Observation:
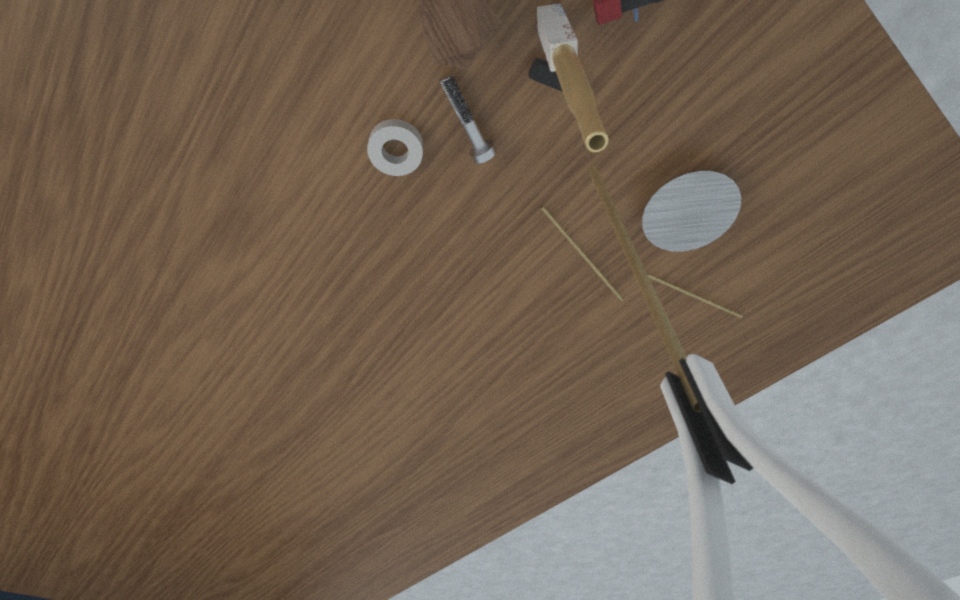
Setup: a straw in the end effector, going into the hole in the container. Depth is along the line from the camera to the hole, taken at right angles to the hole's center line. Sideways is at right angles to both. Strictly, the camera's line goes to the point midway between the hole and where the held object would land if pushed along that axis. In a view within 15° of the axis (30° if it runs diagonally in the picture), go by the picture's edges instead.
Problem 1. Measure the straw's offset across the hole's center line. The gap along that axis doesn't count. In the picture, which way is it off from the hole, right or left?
left
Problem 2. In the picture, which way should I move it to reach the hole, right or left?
right
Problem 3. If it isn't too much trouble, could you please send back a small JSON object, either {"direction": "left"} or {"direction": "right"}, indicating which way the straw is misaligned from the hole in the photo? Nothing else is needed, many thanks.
{"direction": "left"}
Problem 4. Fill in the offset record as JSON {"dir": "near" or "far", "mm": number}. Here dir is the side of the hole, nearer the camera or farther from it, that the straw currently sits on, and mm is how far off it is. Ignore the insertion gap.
{"dir": "far", "mm": 4}
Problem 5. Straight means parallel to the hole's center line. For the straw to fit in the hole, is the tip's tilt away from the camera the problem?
Yes
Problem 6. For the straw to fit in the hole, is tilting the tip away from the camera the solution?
No
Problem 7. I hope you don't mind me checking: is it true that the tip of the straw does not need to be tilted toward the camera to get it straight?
No
